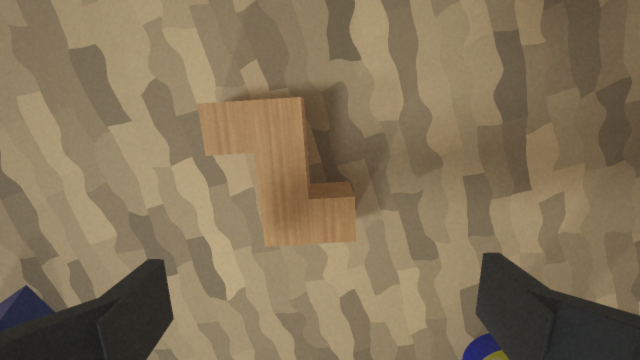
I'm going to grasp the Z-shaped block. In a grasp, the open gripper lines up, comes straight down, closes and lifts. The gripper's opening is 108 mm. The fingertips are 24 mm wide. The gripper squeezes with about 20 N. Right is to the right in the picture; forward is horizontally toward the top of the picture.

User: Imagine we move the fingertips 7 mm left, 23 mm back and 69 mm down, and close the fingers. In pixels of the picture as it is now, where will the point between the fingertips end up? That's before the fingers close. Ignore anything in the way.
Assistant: [310, 251]

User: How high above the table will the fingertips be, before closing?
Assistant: 14 mm

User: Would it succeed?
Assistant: No

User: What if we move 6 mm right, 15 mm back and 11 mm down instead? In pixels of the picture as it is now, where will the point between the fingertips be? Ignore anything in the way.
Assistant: [338, 303]

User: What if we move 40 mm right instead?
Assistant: [438, 286]
